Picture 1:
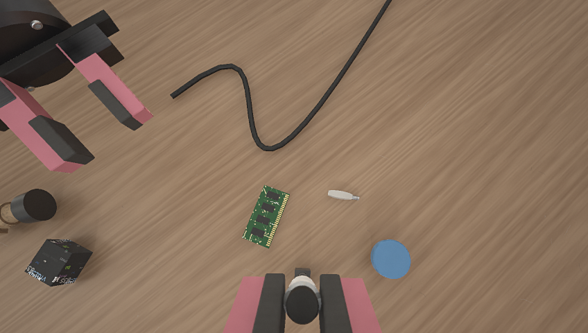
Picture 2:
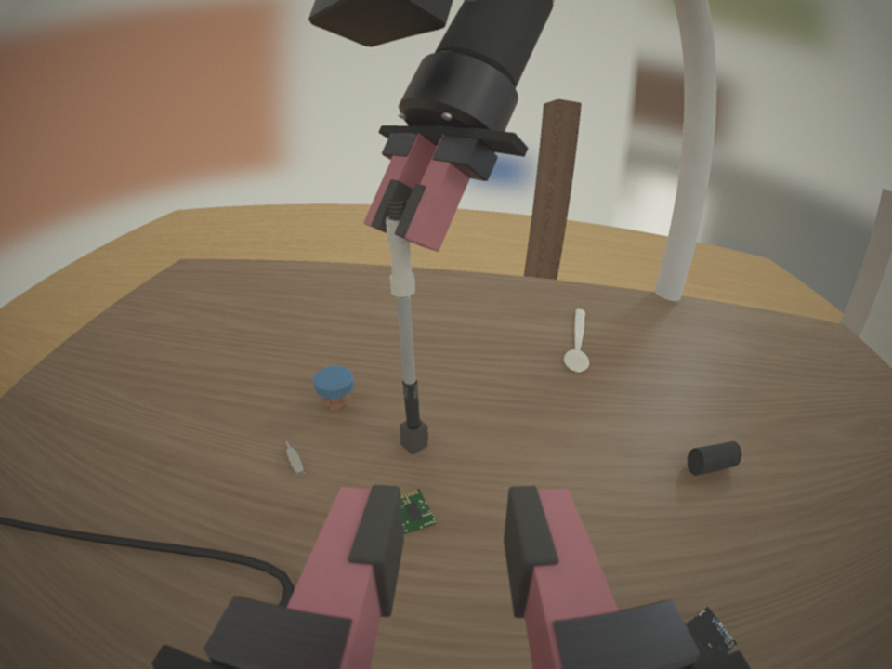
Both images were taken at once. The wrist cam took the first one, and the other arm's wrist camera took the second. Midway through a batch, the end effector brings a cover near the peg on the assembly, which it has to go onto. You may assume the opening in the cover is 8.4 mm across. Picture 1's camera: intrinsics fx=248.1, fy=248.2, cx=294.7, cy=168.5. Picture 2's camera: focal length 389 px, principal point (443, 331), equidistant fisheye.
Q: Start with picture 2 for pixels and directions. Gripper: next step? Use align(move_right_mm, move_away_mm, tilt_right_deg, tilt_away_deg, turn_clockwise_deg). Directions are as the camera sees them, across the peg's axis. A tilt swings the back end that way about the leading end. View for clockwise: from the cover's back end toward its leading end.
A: align(-0.1, -0.1, 0, 0, 0)
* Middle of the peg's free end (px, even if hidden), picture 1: (302, 289)
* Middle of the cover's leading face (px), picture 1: (302, 290)
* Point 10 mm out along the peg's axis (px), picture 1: (302, 291)
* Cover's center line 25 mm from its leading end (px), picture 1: (302, 295)
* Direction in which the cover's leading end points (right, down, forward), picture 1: [0.03, 0.36, 0.93]
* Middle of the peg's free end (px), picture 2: (403, 295)
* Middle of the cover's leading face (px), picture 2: (403, 291)
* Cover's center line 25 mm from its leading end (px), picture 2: (400, 250)
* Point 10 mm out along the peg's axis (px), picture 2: (402, 280)
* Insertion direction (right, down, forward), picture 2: [0.01, 0.83, 0.56]
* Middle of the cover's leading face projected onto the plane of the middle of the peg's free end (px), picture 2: (403, 295)
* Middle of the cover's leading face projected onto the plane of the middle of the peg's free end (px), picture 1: (302, 289)
